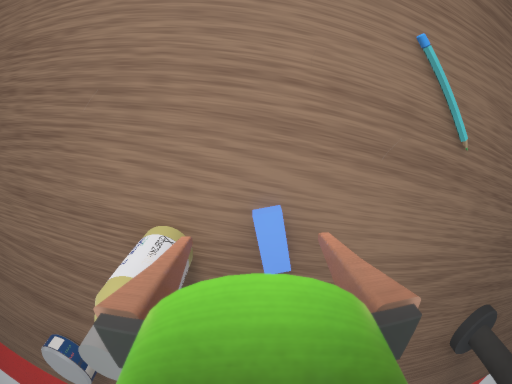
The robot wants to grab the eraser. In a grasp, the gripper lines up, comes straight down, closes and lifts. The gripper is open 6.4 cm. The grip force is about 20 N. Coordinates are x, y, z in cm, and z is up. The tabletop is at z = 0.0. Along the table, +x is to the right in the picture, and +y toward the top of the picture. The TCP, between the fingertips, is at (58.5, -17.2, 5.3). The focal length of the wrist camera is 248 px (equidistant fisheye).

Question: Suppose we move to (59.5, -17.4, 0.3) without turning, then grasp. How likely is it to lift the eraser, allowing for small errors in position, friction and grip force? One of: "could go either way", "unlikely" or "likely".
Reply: could go either way

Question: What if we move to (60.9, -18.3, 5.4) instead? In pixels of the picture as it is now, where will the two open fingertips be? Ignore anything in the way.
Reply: (239, 260) and (357, 253)

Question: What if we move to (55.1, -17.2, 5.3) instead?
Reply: (132, 237) and (250, 238)

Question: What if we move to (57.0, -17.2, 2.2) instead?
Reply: (180, 217) and (282, 214)
